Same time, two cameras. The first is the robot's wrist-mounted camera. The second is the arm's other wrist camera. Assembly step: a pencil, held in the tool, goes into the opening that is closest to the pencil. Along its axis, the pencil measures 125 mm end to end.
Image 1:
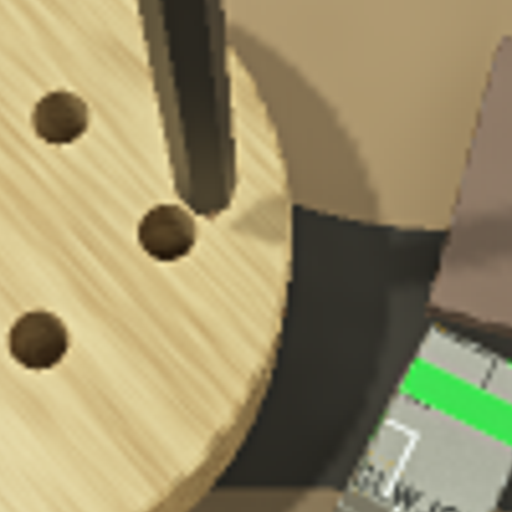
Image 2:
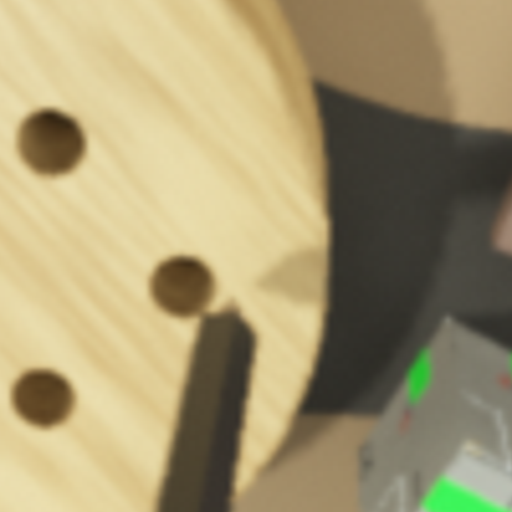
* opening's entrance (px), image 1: [167, 232]
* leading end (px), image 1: [211, 218]
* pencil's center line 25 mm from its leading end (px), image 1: [202, 154]
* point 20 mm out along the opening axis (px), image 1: [161, 185]
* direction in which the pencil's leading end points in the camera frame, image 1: [0.06, 0.28, 0.96]
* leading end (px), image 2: [232, 301]
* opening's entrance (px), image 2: [182, 287]
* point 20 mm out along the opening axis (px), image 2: [173, 348]
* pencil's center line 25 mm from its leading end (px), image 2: [216, 381]
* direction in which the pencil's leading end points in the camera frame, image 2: [0.06, -0.49, 0.87]
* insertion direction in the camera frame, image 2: [0.02, -0.50, 0.87]
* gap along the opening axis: 0.5 cm
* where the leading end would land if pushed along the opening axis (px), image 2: [233, 286]
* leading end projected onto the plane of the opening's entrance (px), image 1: [211, 230]
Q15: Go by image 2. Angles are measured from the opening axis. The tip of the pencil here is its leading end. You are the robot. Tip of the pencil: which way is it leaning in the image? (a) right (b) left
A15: a
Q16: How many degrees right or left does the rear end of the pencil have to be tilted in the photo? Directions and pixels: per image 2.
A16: 2° right.
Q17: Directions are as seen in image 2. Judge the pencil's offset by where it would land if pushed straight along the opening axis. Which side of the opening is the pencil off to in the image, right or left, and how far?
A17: Right, 7 mm
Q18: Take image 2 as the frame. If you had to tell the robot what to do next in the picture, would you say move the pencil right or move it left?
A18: I'd say move it left.
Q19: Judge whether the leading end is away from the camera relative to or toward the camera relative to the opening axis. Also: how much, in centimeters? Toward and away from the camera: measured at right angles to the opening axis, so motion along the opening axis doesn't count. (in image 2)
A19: 0.1 cm toward
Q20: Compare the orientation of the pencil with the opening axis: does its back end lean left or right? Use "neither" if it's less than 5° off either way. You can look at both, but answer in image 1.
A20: neither
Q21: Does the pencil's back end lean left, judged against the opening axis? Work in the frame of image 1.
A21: yes
